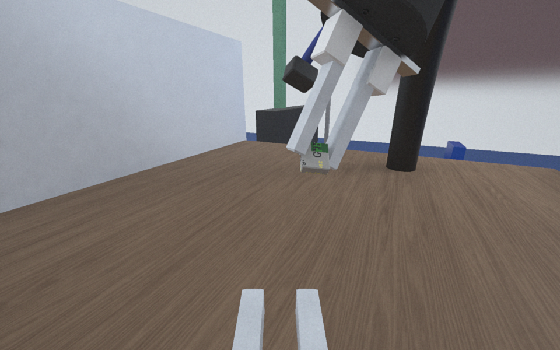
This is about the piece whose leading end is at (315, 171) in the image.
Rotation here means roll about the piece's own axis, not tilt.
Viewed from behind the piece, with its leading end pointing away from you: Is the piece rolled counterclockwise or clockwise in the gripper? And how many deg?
clockwise, 25.9°
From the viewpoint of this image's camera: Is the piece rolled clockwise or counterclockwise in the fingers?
counterclockwise
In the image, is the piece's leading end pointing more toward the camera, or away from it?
toward
